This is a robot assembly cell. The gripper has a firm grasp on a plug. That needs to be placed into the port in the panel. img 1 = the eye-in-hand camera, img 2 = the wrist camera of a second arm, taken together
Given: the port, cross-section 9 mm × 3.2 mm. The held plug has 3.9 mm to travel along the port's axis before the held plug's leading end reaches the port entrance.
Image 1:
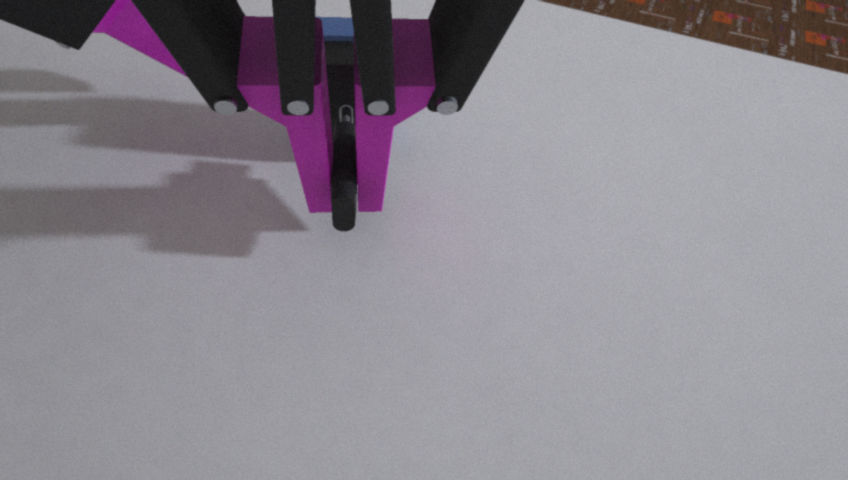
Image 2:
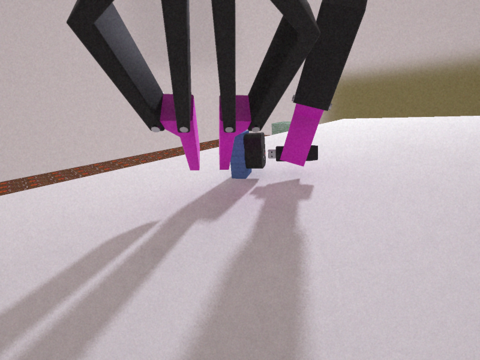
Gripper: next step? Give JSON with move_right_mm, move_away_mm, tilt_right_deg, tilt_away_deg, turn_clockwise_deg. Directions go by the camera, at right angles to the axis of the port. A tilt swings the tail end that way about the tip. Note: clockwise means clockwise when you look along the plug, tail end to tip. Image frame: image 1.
{"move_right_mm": 0.0, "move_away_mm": -0.2, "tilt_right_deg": 0, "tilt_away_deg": 0, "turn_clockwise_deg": 0}
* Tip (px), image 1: [346, 125]
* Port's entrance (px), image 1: [346, 118]
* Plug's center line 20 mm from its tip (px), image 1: [345, 164]
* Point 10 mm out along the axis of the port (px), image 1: [346, 136]
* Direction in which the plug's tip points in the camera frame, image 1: [-0.07, -0.69, 0.72]
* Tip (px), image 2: [268, 154]
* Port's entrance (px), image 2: [264, 154]
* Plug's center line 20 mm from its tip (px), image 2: [291, 153]
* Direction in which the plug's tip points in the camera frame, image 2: [-0.96, -0.01, 0.29]
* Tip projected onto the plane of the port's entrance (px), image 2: [264, 154]
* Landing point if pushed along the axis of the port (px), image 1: [346, 119]
